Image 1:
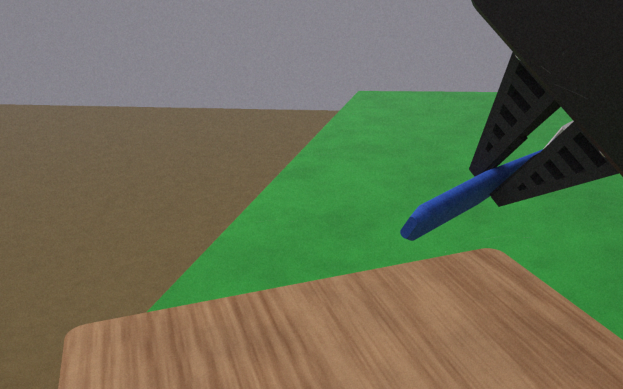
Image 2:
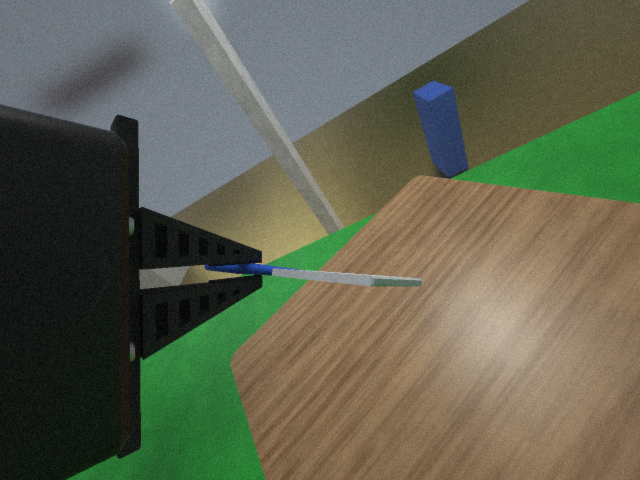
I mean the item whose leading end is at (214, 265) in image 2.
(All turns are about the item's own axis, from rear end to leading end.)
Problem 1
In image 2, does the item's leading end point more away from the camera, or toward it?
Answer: Away
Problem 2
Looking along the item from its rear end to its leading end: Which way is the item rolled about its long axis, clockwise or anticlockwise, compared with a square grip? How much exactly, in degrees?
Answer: Clockwise, 8°
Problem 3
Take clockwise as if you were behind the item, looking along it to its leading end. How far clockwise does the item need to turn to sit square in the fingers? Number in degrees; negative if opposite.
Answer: -8
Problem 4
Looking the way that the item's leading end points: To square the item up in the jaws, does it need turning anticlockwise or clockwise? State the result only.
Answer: Anticlockwise
